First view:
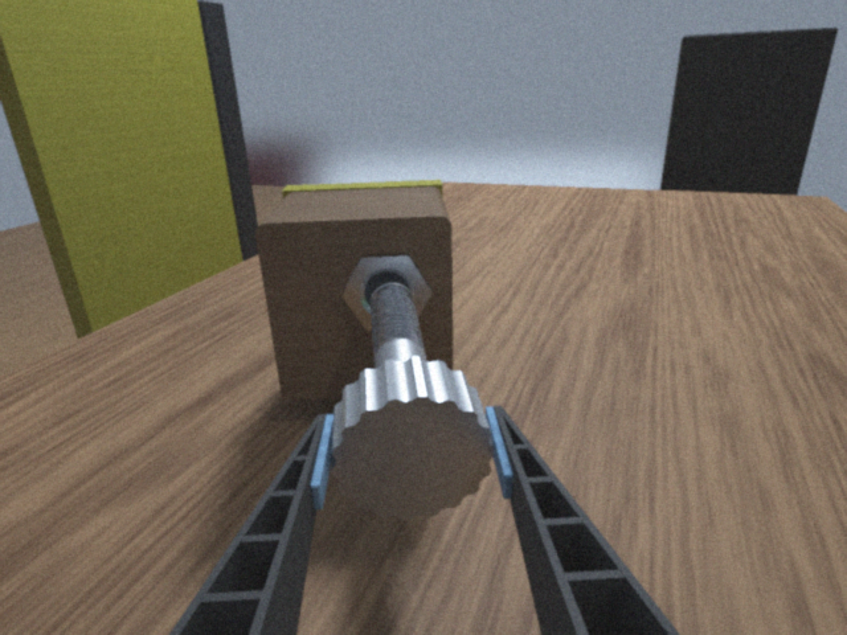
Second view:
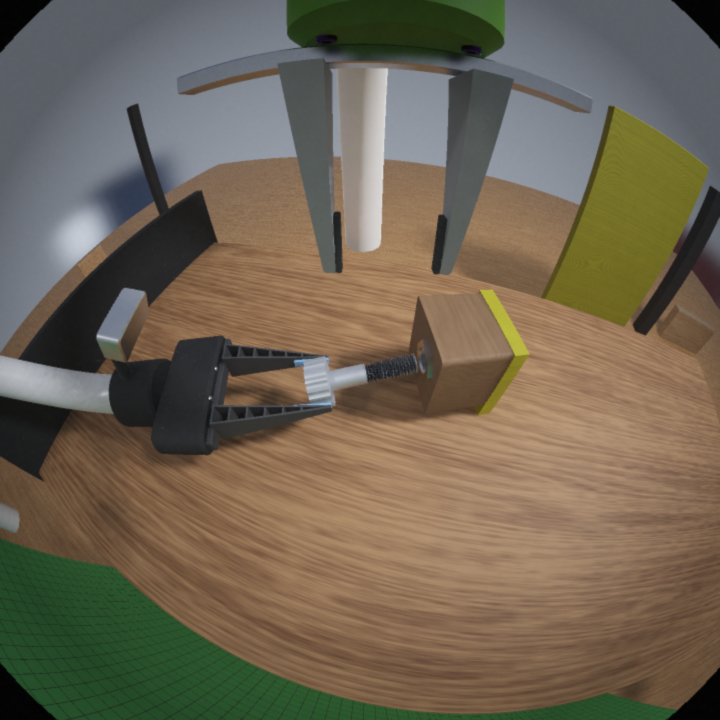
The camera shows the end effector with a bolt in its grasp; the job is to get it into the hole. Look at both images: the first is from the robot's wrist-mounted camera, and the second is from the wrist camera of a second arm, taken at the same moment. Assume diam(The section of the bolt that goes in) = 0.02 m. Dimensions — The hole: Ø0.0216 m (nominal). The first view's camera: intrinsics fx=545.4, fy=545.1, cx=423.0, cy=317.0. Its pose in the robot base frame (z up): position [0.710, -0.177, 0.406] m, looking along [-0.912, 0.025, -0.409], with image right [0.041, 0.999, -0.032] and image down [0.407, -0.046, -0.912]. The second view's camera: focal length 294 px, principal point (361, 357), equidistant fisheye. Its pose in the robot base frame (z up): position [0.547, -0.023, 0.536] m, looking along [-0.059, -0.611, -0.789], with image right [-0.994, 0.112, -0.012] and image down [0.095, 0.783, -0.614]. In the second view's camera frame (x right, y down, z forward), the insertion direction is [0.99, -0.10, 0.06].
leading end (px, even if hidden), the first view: (392, 301)
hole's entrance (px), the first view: (387, 294)
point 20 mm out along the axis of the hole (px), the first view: (386, 311)
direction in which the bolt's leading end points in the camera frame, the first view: [-0.11, -0.48, 0.87]
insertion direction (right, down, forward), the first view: [-0.04, -0.41, 0.91]
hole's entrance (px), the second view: (422, 360)
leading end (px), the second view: (415, 363)
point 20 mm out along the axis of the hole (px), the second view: (402, 362)
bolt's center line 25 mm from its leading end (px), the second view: (389, 368)
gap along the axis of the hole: 7.5 mm
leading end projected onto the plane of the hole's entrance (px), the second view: (422, 362)
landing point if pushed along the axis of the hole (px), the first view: (392, 294)

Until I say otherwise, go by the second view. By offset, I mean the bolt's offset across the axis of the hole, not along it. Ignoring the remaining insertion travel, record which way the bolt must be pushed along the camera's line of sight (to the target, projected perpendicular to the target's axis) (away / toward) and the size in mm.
Away, 1.1 mm

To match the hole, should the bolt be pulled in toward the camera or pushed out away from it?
Pushed out

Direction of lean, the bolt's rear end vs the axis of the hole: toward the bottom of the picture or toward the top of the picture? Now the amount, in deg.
6.3° down

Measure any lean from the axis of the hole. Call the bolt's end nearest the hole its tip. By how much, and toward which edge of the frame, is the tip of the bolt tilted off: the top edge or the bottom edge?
6.3° toward the top edge

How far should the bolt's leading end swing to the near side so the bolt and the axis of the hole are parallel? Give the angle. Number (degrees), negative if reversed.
-1.9

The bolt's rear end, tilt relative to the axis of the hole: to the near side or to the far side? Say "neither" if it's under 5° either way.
neither

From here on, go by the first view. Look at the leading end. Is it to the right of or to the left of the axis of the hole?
right

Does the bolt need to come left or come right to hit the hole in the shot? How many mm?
Left, 2.4 mm

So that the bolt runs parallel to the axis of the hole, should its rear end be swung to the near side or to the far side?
near side
